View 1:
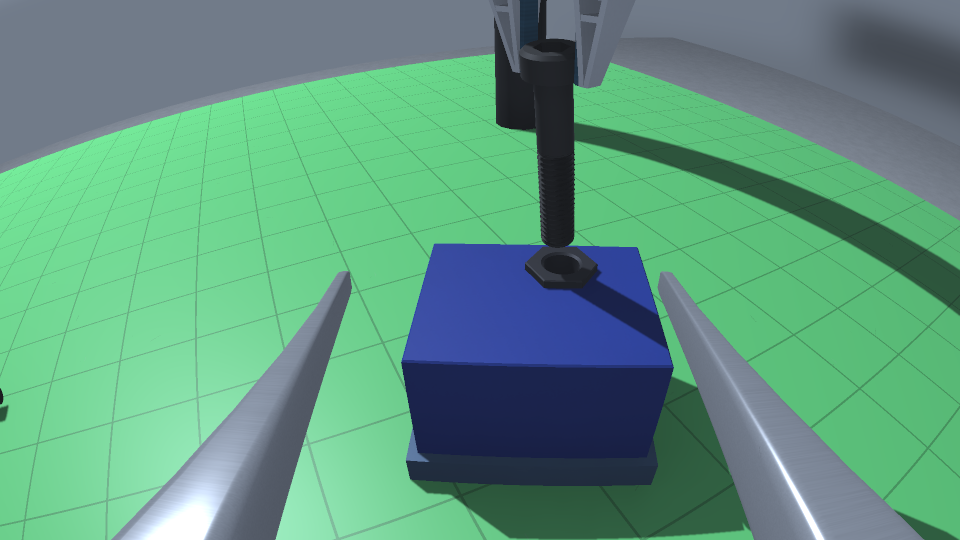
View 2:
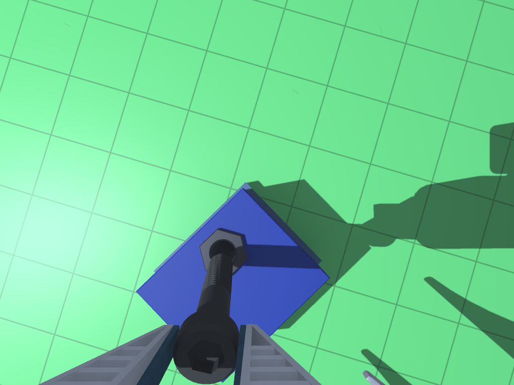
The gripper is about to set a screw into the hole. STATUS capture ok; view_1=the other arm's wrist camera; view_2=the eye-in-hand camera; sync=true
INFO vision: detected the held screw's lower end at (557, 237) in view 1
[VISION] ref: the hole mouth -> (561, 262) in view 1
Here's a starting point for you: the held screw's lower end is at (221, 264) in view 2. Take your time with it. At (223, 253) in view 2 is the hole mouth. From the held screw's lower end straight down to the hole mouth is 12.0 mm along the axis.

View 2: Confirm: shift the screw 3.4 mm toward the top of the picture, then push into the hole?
Not yet. Swing the screw's back end 2.9° to the left and 8.5° toward the top of the picture, pivoting on its leading end. Then make that move, and guide it straight in.
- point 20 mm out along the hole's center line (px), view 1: (564, 214)
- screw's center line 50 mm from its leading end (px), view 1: (554, 106)
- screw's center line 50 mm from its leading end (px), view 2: (212, 319)
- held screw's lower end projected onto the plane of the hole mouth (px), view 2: (223, 259)
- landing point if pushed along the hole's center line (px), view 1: (556, 266)
